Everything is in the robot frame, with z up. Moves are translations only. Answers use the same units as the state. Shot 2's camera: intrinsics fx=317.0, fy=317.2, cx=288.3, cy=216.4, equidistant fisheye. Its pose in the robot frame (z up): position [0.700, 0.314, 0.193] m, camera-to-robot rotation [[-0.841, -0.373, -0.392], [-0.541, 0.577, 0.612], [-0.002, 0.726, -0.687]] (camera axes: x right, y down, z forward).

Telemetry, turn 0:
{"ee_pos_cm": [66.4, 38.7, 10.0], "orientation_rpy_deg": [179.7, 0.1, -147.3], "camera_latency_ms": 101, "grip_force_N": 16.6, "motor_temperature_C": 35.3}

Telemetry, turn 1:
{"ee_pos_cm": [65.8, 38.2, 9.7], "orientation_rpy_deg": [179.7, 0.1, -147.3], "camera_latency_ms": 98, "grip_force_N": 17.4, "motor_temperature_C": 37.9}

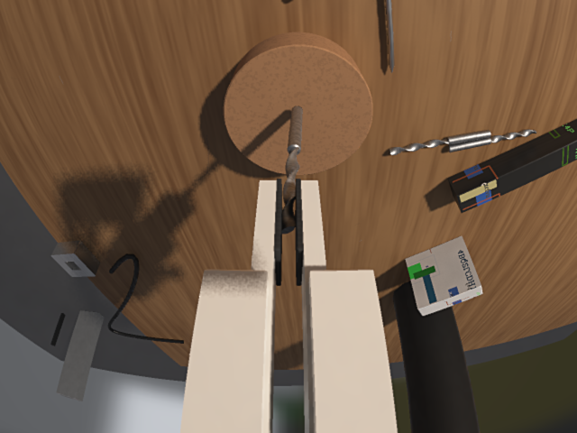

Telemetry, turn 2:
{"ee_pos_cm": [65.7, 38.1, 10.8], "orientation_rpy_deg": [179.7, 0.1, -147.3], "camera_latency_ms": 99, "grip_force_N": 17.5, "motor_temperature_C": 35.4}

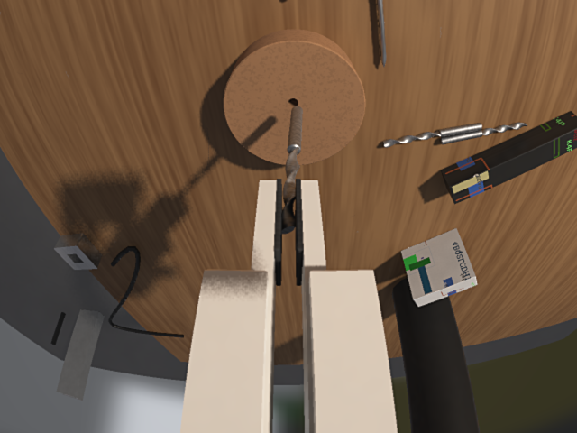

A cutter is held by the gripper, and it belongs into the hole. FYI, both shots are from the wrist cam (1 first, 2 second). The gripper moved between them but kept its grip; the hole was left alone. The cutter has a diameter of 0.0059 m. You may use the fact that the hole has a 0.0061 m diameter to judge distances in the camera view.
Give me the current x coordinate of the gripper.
65.7
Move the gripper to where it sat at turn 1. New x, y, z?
[65.8, 38.2, 9.7]
